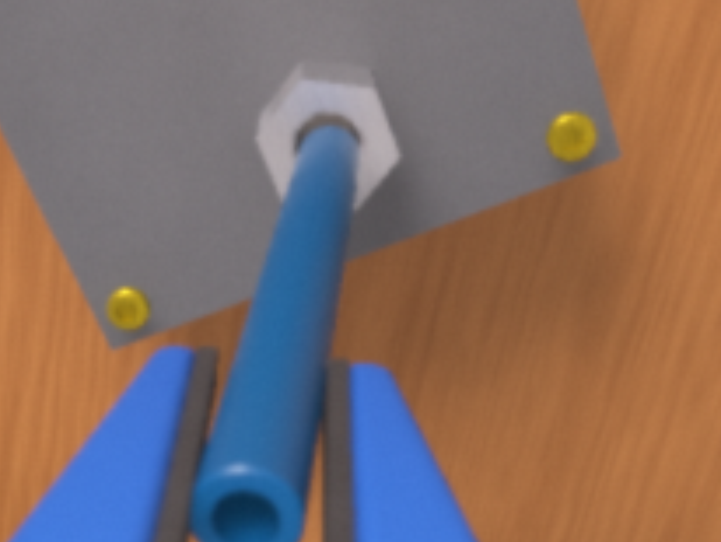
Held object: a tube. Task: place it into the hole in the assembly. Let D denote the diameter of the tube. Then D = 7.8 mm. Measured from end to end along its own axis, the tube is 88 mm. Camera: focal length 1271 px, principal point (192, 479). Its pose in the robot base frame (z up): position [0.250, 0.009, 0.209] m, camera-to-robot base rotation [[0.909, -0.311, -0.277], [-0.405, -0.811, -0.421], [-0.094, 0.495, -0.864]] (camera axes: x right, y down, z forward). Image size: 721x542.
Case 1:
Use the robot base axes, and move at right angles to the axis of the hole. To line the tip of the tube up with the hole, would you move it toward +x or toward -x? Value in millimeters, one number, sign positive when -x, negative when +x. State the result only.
+0.2
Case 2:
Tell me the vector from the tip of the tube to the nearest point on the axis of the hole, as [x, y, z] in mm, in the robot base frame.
[-0.2, 0.2, 0.0]
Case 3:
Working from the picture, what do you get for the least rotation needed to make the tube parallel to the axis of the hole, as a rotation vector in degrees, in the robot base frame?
[2, 3, 0]
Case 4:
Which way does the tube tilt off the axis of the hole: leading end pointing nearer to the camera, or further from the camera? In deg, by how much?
0 deg
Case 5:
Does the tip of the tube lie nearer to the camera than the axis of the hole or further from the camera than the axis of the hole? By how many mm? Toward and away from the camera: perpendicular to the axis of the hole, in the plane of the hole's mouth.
0.1 mm further
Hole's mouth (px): (328, 147)
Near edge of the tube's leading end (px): (329, 126)
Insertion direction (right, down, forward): [0.09, -0.50, 0.86]
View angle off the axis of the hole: 15 deg
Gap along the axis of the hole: 4.1 mm
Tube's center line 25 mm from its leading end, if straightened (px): (329, 221)
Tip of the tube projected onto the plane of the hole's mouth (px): (329, 148)
